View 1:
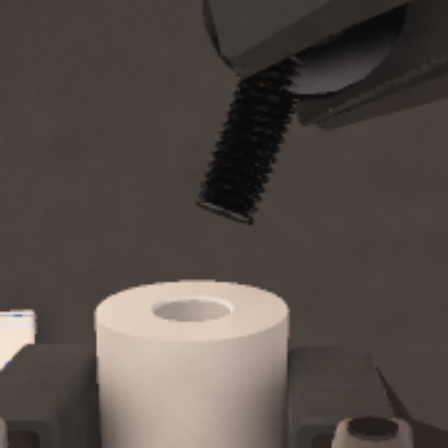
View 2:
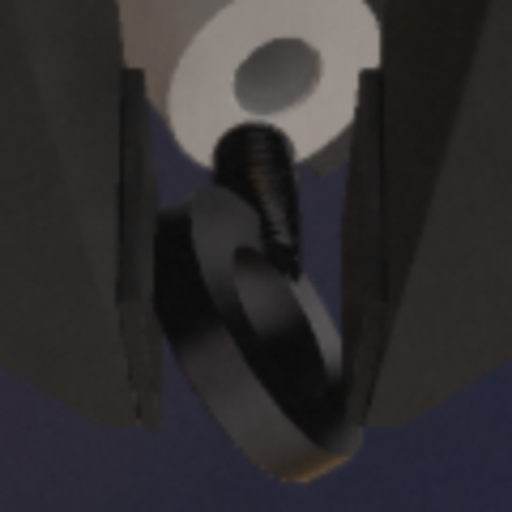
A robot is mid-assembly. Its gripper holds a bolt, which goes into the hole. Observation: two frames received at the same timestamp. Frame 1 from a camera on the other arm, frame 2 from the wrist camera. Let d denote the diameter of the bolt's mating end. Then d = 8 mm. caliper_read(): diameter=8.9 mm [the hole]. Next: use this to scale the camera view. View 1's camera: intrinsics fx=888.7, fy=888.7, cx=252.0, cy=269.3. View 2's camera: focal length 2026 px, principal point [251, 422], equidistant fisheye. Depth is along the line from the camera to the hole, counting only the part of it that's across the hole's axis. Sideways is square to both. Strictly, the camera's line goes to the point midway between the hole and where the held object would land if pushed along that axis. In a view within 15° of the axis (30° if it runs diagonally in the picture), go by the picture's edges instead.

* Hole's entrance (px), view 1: [192, 308]
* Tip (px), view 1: [223, 214]
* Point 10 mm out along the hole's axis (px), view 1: [191, 224]
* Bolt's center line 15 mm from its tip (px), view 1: [266, 98]
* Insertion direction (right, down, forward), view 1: [0.00, 0.96, 0.27]
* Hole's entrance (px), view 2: [276, 79]
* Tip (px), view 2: [254, 156]
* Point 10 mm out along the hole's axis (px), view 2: [321, 138]
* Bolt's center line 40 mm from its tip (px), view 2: [255, 423]
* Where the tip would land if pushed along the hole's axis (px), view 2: [211, 97]
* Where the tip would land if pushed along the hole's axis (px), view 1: [223, 293]

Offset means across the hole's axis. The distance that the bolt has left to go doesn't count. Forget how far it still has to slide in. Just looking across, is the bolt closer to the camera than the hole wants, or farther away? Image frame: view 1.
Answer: farther away

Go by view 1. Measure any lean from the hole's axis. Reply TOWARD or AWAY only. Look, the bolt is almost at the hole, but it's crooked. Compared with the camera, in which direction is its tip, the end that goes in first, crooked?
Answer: TOWARD

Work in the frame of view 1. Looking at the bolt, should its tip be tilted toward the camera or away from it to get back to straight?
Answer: away

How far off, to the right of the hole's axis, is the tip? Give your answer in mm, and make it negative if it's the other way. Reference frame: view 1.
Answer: 3.8

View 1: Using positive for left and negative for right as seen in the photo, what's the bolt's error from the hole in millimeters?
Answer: -3.8 mm

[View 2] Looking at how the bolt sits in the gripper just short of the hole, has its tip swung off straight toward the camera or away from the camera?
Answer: Its tip has swung 20° away from the camera.

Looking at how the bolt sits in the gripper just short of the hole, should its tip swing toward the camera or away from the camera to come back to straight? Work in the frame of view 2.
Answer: Its tip should swing 20° toward the camera.
